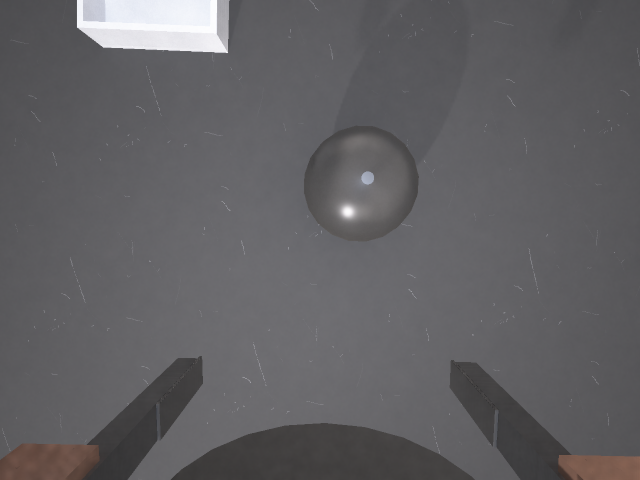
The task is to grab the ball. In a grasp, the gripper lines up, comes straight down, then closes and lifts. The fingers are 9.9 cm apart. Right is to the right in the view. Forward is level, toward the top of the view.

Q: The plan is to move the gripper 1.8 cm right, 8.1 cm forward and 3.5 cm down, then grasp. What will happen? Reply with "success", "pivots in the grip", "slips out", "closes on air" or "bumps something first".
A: slips out
